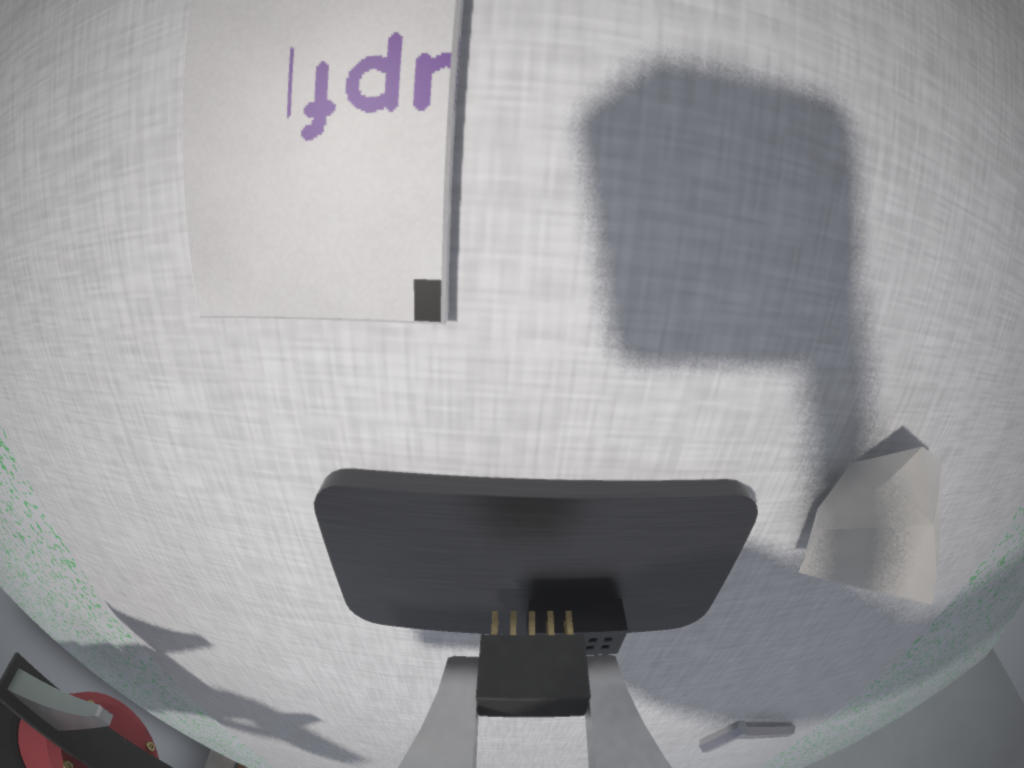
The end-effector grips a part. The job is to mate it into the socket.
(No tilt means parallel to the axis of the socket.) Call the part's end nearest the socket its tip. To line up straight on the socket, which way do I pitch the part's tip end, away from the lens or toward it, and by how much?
Toward the lens, 3°
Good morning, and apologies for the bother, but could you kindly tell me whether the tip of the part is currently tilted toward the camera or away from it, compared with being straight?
Away
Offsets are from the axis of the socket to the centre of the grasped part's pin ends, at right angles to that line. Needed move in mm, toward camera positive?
-15.5 mm
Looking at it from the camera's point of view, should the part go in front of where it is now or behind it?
behind
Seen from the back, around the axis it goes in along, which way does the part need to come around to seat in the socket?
Clockwise
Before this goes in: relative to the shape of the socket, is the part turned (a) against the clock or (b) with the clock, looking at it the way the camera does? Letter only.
a
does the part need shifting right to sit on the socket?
yes
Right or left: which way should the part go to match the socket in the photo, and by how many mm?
Right, 8.8 mm
